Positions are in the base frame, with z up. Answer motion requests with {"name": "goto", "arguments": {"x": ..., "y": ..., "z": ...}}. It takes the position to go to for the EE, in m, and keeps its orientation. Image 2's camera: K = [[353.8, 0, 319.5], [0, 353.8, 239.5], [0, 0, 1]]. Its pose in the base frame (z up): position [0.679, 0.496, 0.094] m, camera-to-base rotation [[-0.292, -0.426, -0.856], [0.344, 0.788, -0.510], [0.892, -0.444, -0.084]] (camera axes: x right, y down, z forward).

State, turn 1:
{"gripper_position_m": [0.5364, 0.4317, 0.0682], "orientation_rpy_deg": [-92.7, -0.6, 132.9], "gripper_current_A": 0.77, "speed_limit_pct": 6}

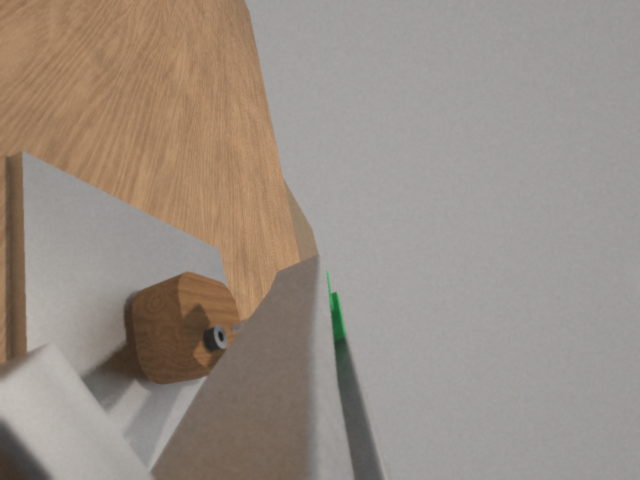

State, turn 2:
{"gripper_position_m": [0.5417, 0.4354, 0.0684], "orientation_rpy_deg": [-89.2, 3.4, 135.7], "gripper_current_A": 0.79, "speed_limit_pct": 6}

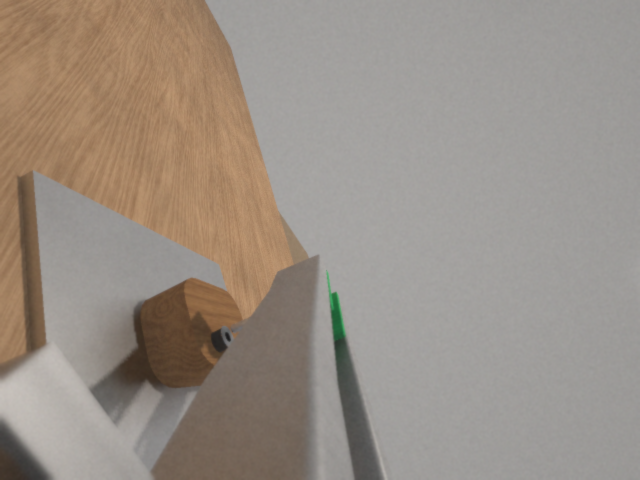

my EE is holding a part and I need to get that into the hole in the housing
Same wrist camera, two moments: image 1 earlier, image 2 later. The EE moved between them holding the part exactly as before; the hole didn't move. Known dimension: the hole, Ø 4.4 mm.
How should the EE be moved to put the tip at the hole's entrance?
{"name": "goto", "arguments": {"x": 0.5447, "y": 0.4387, "z": 0.0672}}
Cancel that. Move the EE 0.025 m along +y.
{"name": "goto", "arguments": {"x": 0.5417, "y": 0.4604, "z": 0.0684}}
